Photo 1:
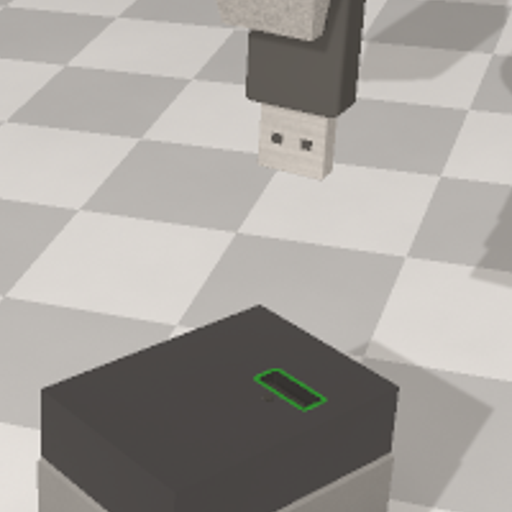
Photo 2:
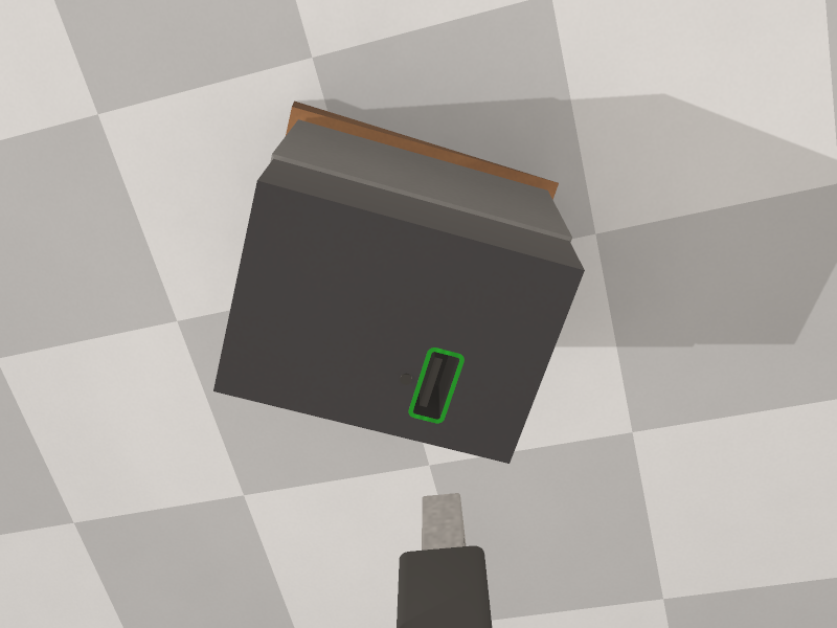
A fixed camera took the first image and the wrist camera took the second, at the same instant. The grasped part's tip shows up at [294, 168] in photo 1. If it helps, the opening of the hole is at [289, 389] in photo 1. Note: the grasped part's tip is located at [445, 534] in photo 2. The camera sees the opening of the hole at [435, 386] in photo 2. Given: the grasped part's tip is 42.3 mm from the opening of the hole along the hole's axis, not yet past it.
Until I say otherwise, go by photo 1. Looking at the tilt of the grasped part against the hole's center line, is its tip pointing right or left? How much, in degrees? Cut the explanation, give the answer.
0°
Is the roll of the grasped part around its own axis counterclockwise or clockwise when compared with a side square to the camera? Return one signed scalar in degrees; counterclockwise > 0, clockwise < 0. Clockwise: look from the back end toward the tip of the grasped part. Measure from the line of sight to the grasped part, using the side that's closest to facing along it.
-22
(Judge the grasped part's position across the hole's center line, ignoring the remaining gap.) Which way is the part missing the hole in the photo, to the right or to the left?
It's missing it to the left.
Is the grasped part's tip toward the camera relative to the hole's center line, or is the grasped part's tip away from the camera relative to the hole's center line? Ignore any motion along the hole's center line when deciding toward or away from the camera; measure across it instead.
Away
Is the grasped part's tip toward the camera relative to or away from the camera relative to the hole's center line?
Away
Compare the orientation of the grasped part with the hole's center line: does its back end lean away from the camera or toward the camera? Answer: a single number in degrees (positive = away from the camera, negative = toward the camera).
0
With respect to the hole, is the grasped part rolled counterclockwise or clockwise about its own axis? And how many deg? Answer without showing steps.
22° counterclockwise
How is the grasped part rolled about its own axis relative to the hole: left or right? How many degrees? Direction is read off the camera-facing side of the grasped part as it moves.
22° right
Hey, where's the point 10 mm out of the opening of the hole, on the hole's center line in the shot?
[293, 341]
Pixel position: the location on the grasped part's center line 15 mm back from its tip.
[301, 84]
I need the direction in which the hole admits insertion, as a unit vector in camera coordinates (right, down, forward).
[-0.05, 0.90, 0.44]
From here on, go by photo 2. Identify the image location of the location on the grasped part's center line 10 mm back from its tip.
[448, 594]
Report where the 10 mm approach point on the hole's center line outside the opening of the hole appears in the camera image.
[436, 416]
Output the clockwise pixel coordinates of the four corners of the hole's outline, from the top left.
[432, 350], [460, 358], [439, 419], [412, 413]
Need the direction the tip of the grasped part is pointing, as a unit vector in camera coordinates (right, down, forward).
[0.00, -0.40, 0.92]
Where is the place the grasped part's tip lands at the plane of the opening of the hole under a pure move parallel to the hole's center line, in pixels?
[439, 370]
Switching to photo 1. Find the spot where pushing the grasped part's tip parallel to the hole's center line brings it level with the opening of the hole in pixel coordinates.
[277, 382]
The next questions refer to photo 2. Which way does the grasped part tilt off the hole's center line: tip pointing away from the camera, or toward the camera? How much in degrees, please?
0°
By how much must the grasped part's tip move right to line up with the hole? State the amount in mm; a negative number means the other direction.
-1
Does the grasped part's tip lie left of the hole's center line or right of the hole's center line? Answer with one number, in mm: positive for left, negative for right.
-1
